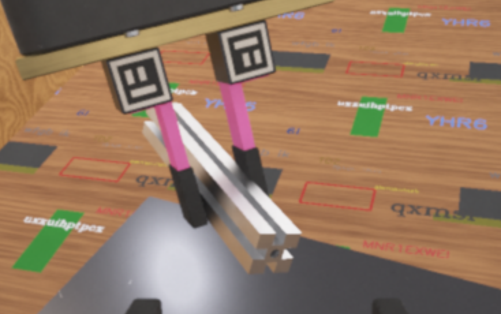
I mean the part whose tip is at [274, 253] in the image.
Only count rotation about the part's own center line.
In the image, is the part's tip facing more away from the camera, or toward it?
Toward
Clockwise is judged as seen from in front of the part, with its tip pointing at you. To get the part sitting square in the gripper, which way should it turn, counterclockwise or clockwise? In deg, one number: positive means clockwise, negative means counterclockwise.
-23
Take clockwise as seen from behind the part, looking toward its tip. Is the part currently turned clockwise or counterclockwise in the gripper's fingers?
Counterclockwise
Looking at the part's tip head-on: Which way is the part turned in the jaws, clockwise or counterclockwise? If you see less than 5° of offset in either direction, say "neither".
Clockwise
